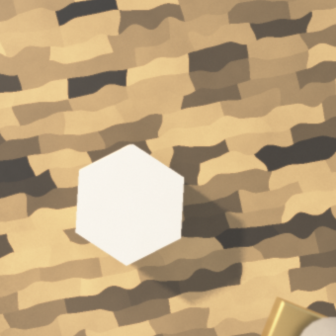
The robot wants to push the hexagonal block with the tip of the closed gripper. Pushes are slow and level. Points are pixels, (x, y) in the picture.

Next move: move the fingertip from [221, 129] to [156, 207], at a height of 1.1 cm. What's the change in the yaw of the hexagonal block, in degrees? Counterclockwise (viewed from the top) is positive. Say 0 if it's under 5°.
-17
